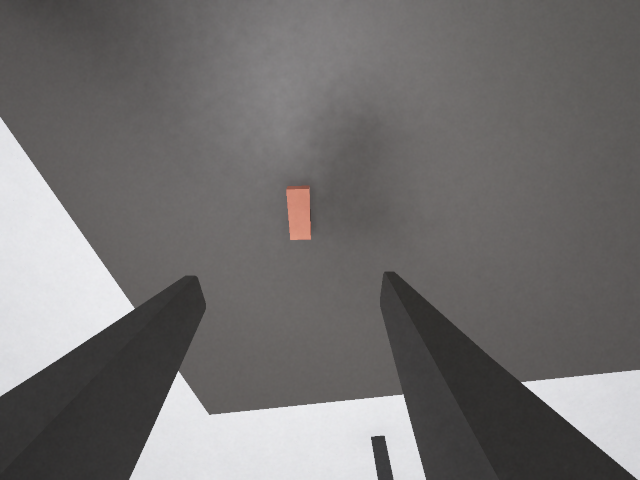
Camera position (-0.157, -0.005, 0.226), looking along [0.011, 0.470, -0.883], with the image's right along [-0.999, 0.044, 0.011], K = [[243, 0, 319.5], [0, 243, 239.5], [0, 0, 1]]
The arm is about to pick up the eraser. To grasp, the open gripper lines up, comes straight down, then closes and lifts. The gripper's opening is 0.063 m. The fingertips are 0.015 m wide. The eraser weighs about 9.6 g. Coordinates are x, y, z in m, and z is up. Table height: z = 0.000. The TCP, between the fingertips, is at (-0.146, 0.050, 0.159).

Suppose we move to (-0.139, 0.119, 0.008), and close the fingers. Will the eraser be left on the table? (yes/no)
yes

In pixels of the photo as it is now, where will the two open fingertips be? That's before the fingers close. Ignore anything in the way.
(274, 248) and (335, 246)

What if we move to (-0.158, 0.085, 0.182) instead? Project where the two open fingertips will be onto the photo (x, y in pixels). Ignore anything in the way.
(238, 417) and (426, 413)

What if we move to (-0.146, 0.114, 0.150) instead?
(244, 378) and (367, 375)

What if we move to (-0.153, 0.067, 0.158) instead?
(233, 323) and (396, 319)

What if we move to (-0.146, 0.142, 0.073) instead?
(274, 309) and (349, 308)
